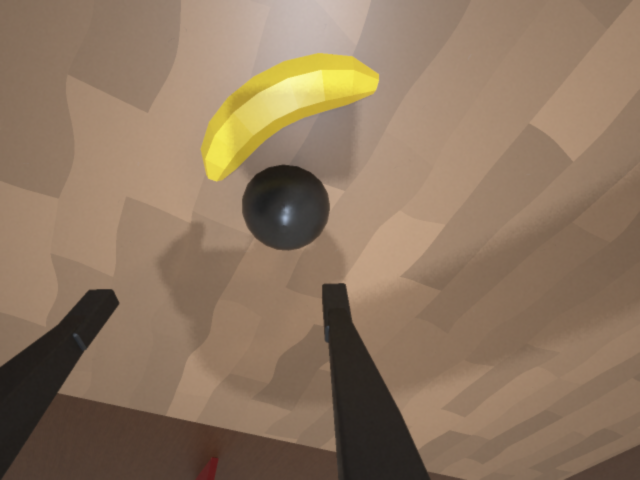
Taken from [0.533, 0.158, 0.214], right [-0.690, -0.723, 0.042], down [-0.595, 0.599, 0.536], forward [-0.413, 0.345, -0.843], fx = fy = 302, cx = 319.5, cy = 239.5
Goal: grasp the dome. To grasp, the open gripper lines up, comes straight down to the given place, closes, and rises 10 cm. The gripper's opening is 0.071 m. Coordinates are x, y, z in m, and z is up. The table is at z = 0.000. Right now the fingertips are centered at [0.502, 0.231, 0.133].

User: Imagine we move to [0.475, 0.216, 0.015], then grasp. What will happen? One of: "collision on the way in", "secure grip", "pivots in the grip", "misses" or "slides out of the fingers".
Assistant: collision on the way in
